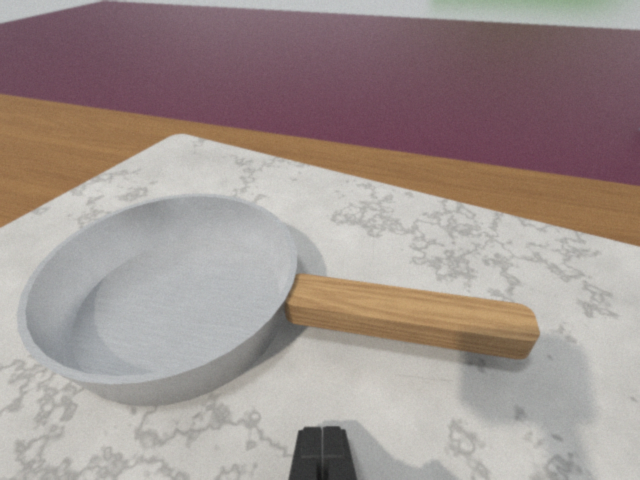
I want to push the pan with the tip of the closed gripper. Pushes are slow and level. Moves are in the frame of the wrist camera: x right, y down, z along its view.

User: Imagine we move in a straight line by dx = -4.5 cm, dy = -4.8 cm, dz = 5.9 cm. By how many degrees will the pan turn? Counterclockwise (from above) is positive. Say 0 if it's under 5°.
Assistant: 13

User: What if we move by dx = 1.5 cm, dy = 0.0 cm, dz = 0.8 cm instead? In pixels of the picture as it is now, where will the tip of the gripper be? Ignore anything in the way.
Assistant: [358, 441]

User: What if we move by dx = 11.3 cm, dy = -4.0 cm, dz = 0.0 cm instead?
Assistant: [606, 350]

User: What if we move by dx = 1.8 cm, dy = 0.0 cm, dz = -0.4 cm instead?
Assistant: [369, 456]

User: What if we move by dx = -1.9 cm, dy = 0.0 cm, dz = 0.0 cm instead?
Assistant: [274, 450]
